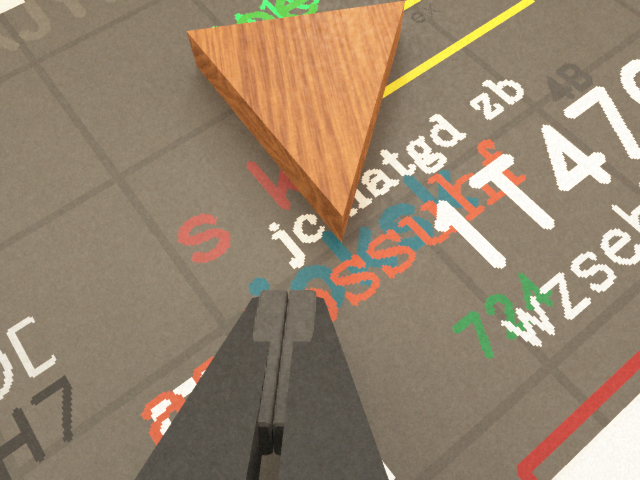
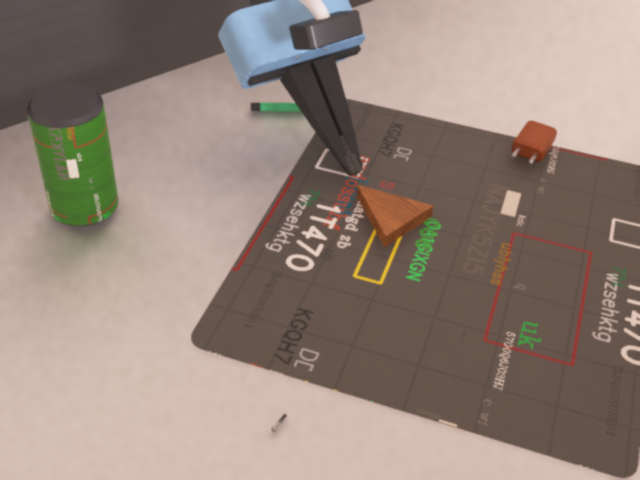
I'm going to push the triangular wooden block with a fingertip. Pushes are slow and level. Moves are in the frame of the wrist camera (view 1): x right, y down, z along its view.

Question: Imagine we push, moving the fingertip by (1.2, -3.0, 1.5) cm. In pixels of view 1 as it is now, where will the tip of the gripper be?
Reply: (337, 183)

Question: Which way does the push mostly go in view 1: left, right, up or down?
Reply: up

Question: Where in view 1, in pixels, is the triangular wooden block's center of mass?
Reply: (311, 91)

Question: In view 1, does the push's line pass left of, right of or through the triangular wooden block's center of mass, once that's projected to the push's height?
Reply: Right of it

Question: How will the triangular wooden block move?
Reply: It slides, and turns counterclockwise by about 15° (seen from above).

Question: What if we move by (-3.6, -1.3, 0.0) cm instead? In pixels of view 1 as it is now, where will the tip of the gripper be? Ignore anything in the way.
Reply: (138, 248)

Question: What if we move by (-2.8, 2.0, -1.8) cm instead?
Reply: (152, 406)

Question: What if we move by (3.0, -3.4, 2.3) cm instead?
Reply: (400, 174)

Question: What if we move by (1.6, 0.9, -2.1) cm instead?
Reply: (362, 360)
